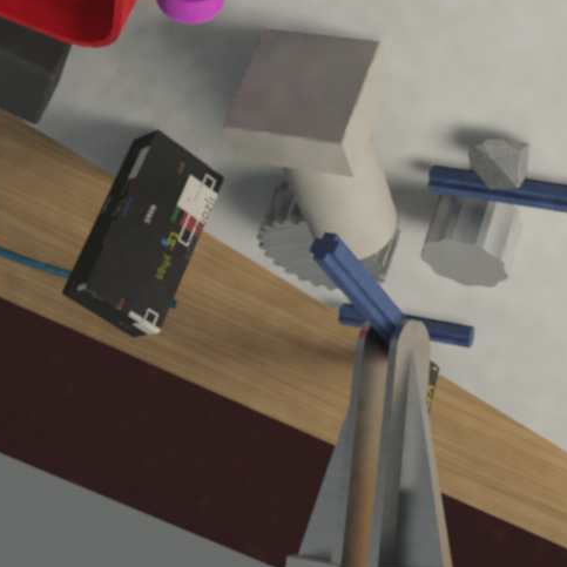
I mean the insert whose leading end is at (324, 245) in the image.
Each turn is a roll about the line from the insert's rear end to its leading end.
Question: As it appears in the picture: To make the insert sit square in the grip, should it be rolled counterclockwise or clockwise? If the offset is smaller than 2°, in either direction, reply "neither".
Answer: Counterclockwise
